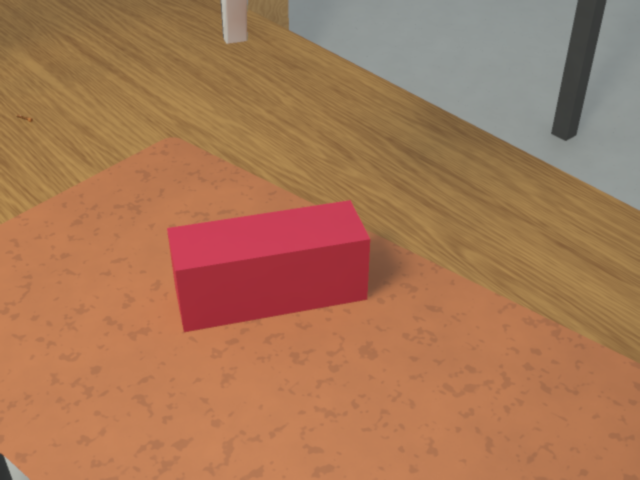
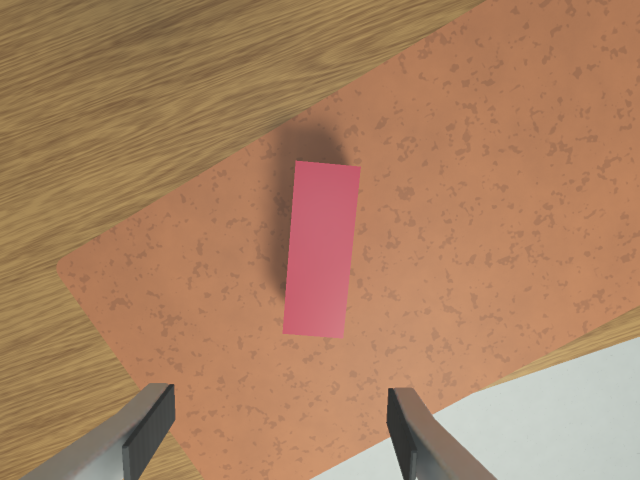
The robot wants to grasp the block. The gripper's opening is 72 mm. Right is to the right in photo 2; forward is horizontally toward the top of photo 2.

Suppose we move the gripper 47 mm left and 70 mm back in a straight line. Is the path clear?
Yes
